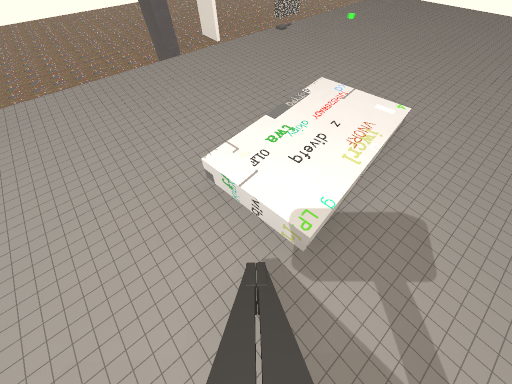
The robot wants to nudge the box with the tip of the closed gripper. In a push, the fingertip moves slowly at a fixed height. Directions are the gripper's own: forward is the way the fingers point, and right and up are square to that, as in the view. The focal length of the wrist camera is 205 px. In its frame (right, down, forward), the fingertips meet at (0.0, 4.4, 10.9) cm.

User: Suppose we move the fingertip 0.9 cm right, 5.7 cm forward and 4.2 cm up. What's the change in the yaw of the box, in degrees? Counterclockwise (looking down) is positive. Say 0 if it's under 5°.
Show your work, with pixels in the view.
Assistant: The push goes from (256, 275) to (266, 175).
In the view, it goes mostly up.
The center of mass is at (314, 140). Projected to the push's height, it's at (316, 136).
The push's line passes left of the center of mass.
Pushing up, left of the center of mass, turns it clockwise.
Answer: -8
